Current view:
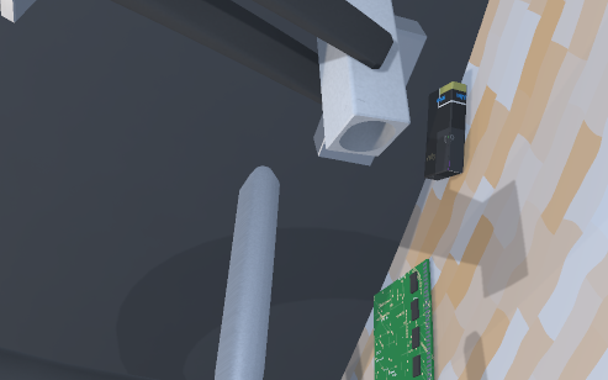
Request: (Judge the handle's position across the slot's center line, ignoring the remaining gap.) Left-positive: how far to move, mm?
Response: -24.0 mm
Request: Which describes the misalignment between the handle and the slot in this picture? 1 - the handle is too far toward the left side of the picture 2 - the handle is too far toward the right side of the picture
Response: 1
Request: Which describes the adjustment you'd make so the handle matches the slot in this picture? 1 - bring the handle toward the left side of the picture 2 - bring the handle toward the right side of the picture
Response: 2
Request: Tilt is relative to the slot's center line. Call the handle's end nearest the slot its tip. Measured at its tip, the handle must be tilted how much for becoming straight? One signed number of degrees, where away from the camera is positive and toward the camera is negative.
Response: -20°
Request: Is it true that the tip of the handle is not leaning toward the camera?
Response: Yes
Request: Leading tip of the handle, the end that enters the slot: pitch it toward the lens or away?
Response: Toward the lens
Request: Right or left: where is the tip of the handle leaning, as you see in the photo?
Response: right
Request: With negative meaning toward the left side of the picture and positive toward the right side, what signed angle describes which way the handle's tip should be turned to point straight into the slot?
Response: -3°
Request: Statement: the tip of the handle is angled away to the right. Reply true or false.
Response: true
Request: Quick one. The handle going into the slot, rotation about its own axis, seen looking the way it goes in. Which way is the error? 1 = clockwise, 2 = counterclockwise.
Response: 1
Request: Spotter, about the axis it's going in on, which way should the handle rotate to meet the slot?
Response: Counterclockwise
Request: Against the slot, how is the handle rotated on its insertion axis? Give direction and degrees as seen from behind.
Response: Clockwise 15°
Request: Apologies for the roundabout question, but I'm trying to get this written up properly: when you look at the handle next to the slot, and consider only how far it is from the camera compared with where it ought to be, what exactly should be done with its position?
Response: Move it farther from the camera
